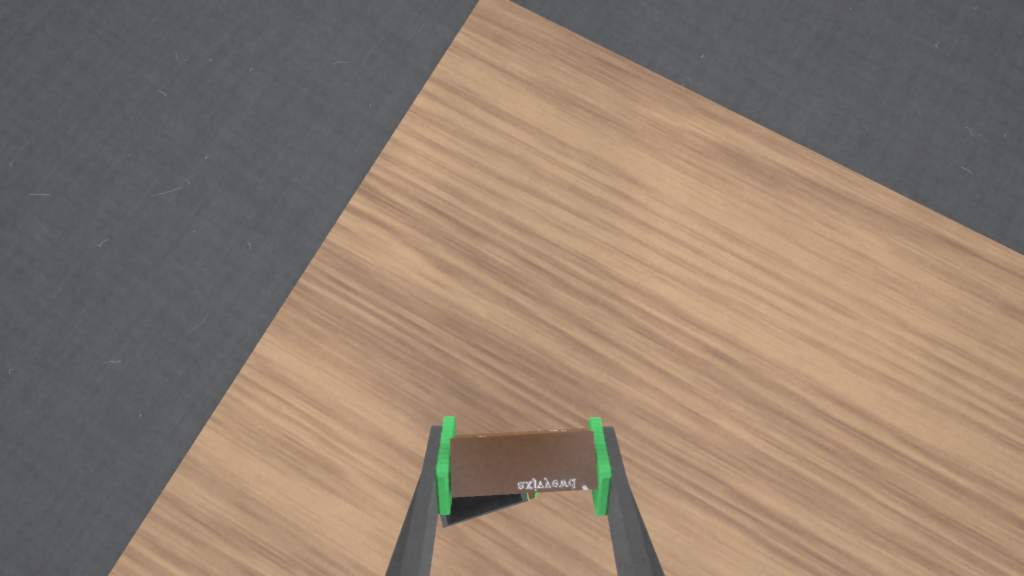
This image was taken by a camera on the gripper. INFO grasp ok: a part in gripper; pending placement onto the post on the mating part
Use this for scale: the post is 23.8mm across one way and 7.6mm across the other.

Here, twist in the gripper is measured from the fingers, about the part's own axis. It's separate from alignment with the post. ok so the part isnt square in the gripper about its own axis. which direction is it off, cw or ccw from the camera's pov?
ccw
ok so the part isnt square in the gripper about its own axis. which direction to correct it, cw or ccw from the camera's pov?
cw
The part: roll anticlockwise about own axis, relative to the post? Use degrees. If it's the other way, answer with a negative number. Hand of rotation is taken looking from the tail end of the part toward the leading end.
-13.8
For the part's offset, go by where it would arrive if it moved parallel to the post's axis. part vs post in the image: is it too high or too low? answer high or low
high
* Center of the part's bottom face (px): (521, 457)
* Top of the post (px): (481, 500)
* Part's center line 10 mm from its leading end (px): (523, 462)
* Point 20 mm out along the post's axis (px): (478, 513)
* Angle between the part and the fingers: 38.8°
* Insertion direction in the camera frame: [-0.01, 0.20, 0.98]
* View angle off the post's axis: 8.9°
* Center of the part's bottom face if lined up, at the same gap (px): (472, 534)
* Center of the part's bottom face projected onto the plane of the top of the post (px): (518, 444)
